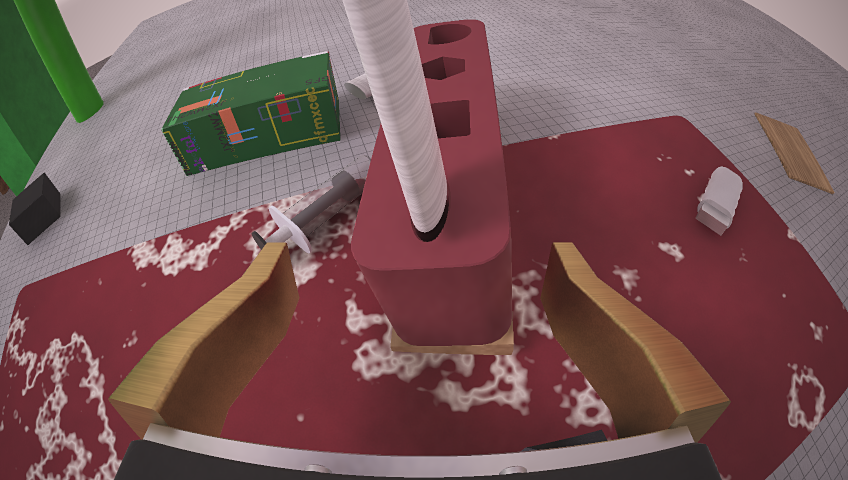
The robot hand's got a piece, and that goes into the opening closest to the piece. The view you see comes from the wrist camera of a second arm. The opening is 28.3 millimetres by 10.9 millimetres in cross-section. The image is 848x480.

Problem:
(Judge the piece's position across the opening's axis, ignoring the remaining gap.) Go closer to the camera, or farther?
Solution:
Farther.

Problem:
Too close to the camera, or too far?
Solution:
Too close.

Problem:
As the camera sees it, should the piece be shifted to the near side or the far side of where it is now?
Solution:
the far side
